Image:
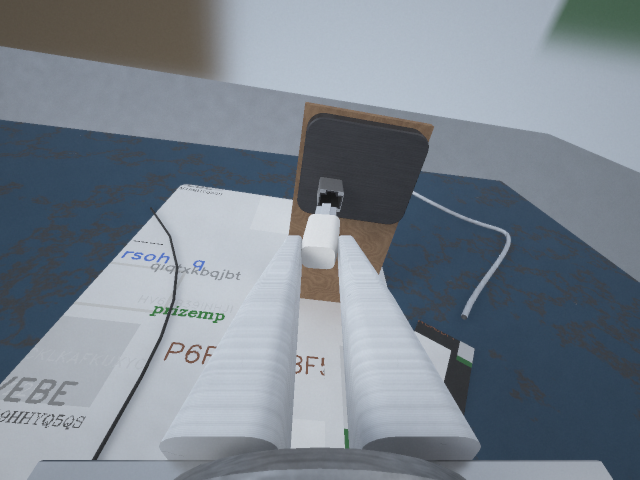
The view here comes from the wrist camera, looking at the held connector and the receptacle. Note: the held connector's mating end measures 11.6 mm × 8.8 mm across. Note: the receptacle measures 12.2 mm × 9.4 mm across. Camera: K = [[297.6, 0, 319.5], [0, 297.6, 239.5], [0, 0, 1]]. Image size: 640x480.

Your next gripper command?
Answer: Tilt the held connector's tail end 6 deg right, pivoting on its tip. Twist it 9 deg clockwise, as seen from its tail end. Shift the held connector 2.4 mm right and 2.2 mm closer to the camera. Then push it straight in.
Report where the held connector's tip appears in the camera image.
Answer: (326, 211)
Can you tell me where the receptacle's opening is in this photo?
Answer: (330, 200)
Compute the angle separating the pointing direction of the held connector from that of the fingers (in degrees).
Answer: 6 deg
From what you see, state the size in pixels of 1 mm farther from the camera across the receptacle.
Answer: 1.5
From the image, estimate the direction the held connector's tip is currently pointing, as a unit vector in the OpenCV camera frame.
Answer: [0.11, -0.58, 0.81]
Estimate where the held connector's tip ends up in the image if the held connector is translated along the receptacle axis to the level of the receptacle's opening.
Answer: (326, 204)
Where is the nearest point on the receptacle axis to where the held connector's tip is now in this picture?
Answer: (330, 208)
